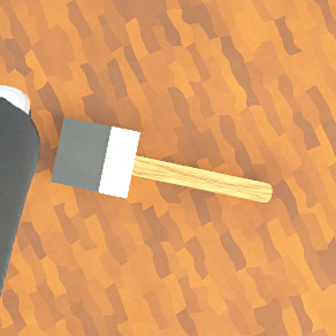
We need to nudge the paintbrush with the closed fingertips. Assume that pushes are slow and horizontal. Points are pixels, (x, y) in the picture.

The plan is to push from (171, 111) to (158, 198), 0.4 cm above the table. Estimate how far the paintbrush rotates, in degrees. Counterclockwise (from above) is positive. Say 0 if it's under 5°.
-29
